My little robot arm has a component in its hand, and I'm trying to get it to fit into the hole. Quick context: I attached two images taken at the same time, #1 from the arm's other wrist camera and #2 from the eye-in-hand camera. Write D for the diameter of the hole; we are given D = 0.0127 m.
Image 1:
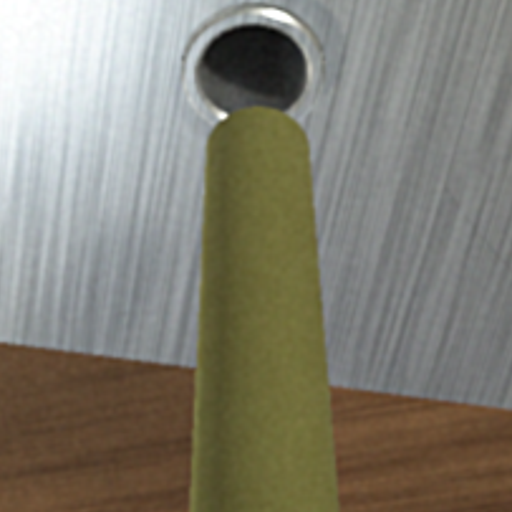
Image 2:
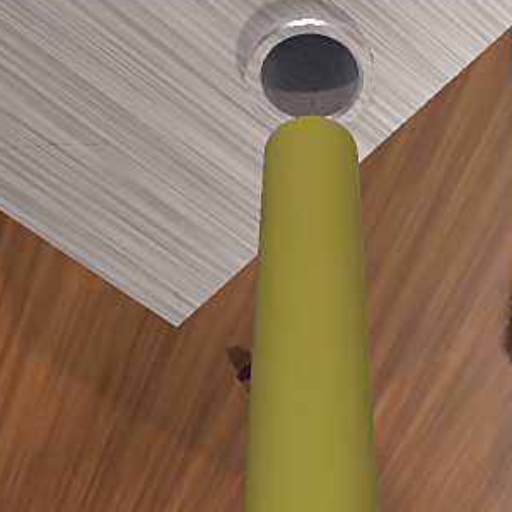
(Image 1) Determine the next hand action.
It's lined up and straight, so slide it straight in.
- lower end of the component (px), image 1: [257, 151]
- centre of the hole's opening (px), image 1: [253, 75]
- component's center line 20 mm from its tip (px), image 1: [260, 269]
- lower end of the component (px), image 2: [310, 155]
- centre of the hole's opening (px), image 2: [309, 79]
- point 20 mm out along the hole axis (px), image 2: [309, 167]
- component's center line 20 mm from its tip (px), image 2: [310, 264]
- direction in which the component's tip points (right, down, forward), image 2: [0.00, -0.50, 0.87]
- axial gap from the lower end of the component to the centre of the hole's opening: 17 mm
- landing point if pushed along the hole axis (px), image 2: [310, 82]
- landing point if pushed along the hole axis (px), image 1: [256, 72]
